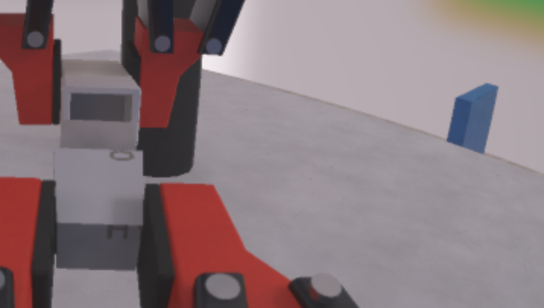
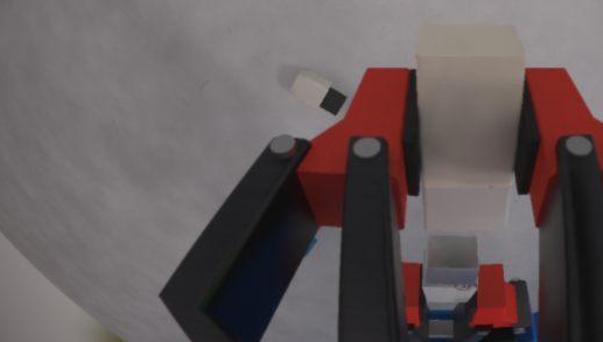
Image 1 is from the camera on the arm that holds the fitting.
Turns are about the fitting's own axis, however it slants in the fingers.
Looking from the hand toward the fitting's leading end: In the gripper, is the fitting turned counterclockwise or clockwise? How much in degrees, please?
0°
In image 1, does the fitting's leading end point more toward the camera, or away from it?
Away
